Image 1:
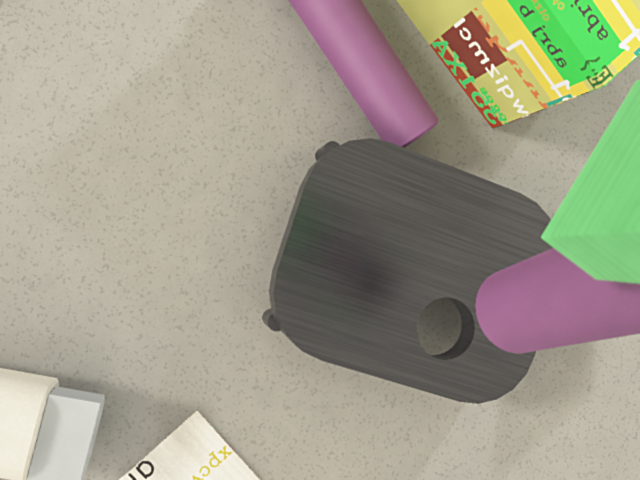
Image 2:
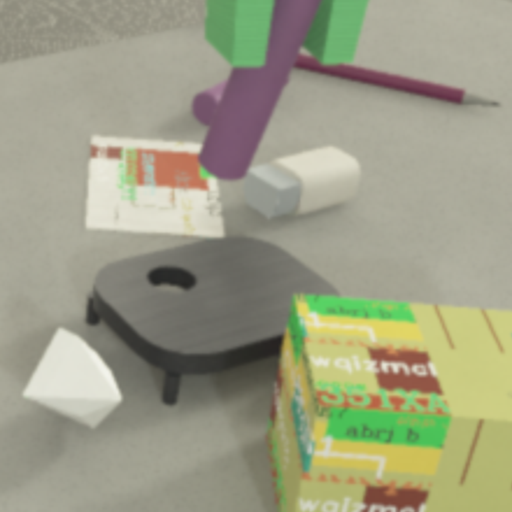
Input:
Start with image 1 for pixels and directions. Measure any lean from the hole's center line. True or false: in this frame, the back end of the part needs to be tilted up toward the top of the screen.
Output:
False
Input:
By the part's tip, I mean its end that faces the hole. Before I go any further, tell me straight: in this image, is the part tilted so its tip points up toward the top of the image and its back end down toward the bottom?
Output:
No
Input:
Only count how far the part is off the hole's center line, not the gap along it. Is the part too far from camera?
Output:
No
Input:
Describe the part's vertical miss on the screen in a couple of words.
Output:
Too far up
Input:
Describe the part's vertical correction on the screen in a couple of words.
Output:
Move it down
